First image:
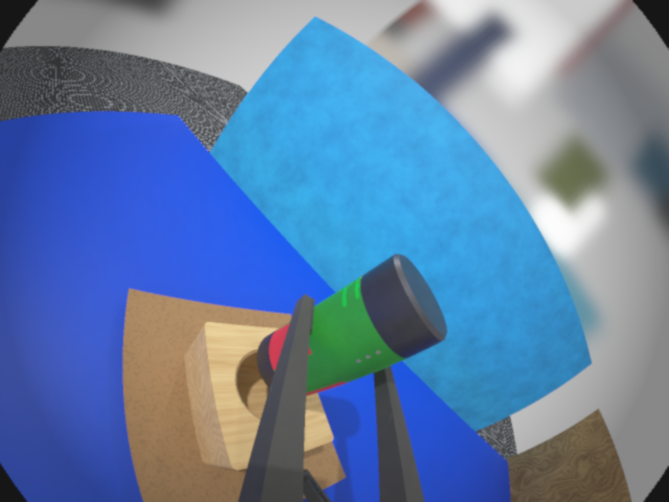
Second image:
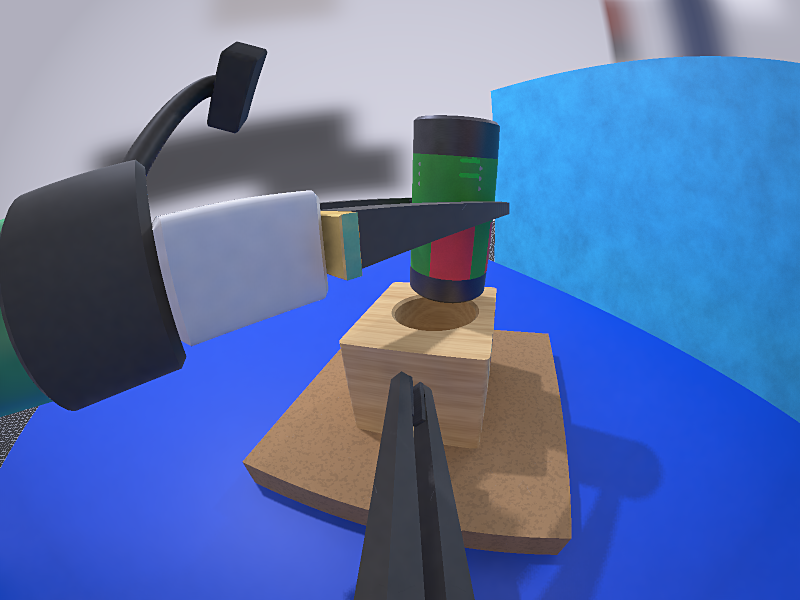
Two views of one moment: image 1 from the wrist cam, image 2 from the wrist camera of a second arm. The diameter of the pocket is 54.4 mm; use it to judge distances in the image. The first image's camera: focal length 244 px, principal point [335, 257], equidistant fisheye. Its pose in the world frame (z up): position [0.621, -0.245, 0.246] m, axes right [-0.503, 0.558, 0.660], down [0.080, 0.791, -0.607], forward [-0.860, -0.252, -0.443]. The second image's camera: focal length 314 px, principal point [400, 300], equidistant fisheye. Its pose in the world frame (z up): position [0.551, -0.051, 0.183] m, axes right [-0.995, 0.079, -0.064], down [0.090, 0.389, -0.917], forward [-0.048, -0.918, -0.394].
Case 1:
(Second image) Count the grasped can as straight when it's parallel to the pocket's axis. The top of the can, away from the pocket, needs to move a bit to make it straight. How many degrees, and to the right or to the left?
5° to the left

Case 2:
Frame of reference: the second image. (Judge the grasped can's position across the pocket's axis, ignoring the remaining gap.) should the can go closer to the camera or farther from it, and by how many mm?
closer to the camera, 9.0 mm

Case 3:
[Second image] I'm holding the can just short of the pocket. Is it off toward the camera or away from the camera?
It's off away from the camera.

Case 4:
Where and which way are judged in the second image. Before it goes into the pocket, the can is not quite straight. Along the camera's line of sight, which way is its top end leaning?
Toward the camera

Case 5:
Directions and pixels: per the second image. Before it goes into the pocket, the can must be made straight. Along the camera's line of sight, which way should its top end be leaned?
Away from the camera
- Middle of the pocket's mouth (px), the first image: [272, 384]
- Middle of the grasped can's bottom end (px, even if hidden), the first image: [285, 366]
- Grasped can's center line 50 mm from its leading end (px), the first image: [338, 341]
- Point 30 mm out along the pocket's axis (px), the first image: [296, 372]
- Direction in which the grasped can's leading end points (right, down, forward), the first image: [-0.74, 0.54, 0.40]
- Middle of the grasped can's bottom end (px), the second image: [446, 286]
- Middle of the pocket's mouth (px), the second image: [435, 309]
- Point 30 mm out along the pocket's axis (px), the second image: [434, 266]
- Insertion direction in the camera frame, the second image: [0.06, 0.92, 0.39]
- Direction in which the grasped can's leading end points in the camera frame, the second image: [-0.01, 0.88, 0.47]
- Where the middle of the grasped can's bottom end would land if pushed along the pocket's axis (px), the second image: [446, 303]
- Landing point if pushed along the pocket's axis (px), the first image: [276, 371]

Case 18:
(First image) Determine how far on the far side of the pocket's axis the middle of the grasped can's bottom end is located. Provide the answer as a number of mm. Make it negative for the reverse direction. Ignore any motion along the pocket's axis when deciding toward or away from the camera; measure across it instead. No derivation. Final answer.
9.3
